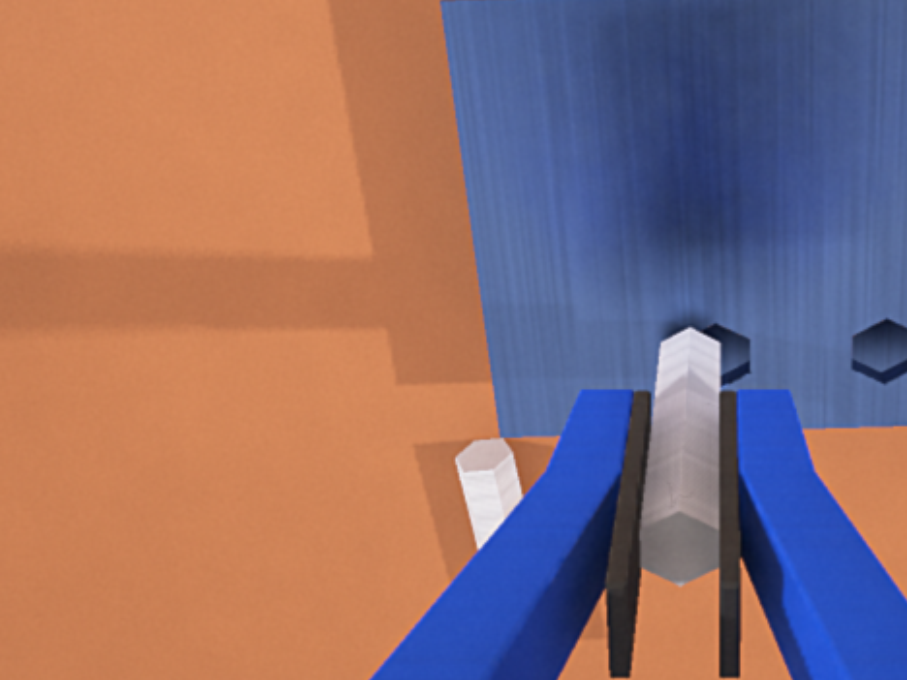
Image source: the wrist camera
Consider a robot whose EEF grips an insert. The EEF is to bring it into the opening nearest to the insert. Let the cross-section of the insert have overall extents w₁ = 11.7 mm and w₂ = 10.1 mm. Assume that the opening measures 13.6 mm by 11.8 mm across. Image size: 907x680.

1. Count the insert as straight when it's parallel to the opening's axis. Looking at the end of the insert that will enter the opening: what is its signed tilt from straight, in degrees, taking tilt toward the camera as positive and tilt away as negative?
-4°
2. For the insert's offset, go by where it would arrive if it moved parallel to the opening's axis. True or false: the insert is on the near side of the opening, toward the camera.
True
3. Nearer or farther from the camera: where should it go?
farther
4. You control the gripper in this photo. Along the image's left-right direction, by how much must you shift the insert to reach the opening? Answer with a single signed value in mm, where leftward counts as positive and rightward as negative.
-5 mm
